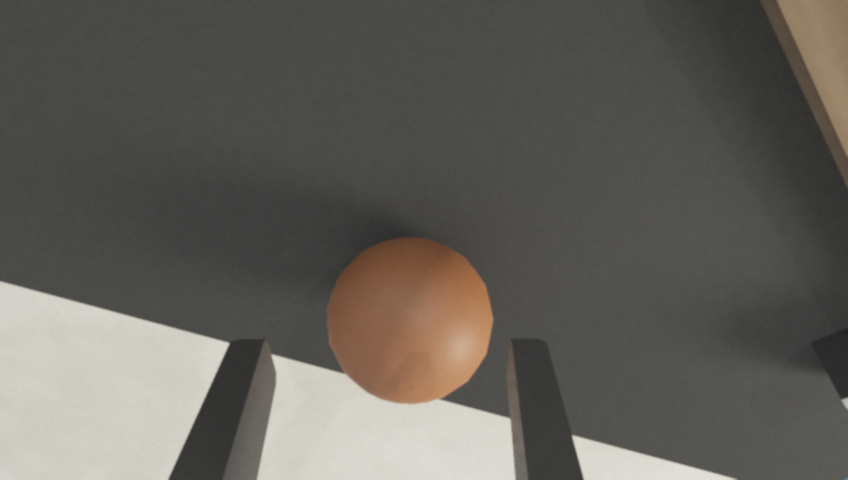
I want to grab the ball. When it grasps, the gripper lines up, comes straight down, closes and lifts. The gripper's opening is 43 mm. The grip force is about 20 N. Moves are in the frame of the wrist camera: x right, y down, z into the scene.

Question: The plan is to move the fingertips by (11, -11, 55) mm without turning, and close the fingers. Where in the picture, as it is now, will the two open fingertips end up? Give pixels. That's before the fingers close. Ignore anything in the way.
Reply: (359, 277) and (521, 276)

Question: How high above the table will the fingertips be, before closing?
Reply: 21 mm

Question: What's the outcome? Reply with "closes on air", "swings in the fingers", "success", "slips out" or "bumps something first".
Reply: bumps something first

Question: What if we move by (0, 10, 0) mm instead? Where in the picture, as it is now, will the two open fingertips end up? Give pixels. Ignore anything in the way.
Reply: (272, 413) and (508, 413)
